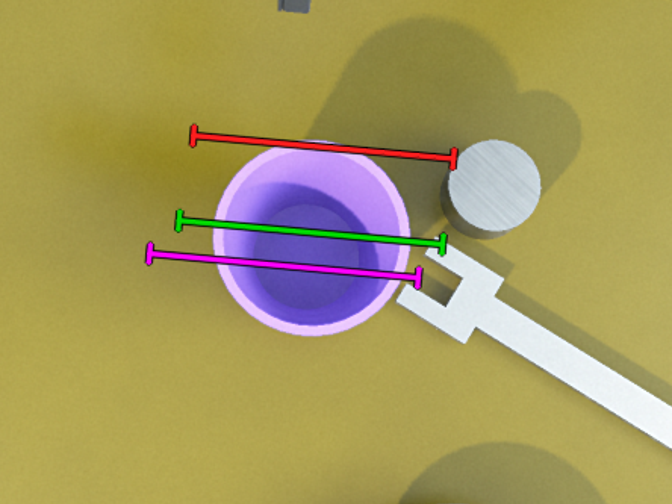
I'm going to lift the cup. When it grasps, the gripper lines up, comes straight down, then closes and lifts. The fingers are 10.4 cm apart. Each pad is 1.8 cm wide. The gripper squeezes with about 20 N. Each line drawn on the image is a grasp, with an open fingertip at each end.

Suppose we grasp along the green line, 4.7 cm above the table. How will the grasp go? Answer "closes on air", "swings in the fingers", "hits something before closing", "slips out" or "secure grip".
secure grip
